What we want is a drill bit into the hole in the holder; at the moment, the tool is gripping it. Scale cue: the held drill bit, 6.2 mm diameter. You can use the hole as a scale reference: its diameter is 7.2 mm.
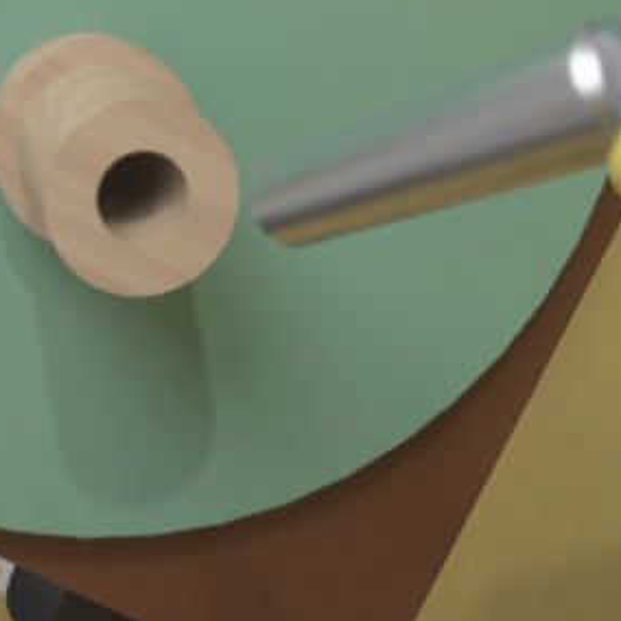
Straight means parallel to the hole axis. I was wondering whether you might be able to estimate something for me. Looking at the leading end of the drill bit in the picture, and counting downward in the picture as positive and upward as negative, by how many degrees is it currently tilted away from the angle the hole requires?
+25°
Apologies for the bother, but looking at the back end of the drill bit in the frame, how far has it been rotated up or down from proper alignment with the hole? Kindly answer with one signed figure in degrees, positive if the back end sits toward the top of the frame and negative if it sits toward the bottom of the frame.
+25°
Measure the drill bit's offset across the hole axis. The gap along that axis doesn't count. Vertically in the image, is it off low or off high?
High
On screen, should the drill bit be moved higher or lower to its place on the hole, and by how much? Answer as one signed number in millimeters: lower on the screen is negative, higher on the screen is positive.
-3 mm
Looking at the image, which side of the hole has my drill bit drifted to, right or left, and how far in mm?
Right, 6 mm
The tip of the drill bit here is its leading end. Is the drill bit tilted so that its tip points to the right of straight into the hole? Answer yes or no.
no
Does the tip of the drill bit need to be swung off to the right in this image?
Yes.
